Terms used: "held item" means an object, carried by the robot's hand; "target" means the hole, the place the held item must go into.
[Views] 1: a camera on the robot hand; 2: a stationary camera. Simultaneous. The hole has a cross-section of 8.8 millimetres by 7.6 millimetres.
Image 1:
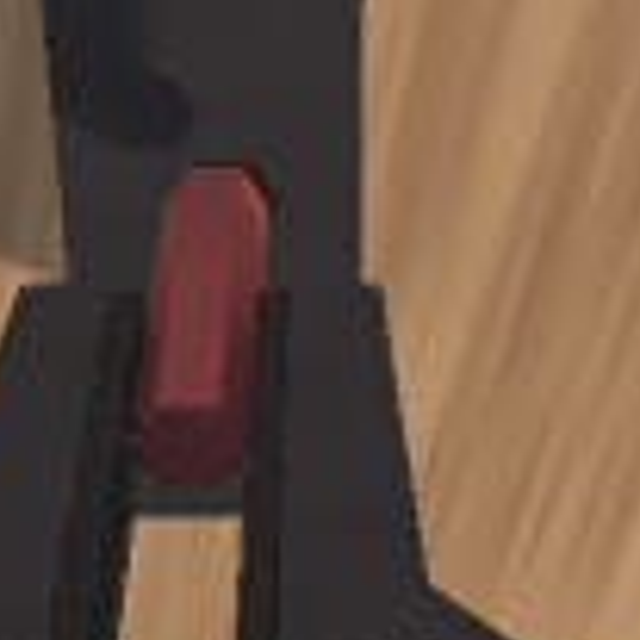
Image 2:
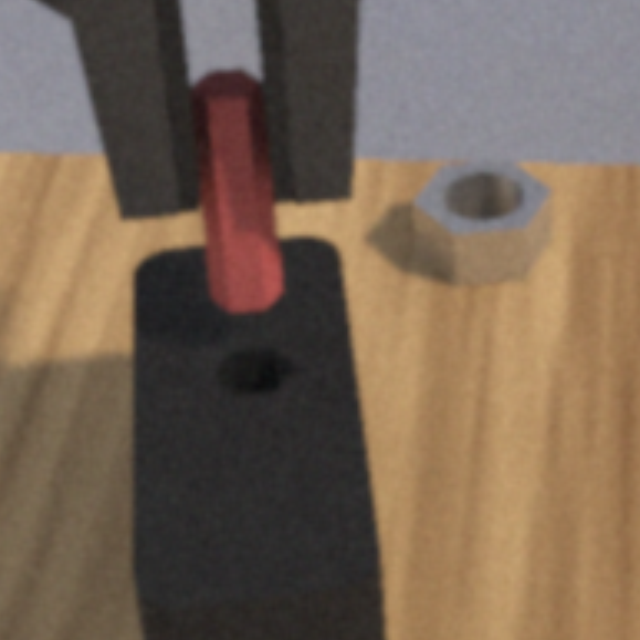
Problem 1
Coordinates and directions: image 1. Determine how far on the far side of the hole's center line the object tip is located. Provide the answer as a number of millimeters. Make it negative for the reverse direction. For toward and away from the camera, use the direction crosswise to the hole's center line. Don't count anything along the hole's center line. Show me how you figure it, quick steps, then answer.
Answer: Image 1: tip at (217, 204), hole at (223, 203)
Image 2: tip at (247, 296), hole at (254, 370)
Let g be the gap along the axis, d the offset away from image 1's camera, and s the offset to the right in image 1
s ≈ -0.5 mm
In image 1 it looks 0.1 mm out along the axis: 0.61 g + 0.79 d = 0.1
In image 2 it looks 8.0 mm out along the axis: 0.78 g - 0.63 d - 0.08 s = 8.0
Solving: g = 6.3 mm, d = -4.8 mm
=> -4.8
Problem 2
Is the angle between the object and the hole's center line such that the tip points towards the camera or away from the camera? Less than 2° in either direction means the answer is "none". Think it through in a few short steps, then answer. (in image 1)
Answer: If it were straight, the object would be seen about 38° from end-on
It's seen about 34° from end-on
Its back end leans 38 - 34 = 4° towards the camera, so its tip points away from the camera
=> away
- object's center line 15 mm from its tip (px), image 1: (202, 333)
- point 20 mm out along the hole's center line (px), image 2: (238, 218)
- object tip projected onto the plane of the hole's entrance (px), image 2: (252, 342)
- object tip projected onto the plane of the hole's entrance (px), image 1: (222, 152)
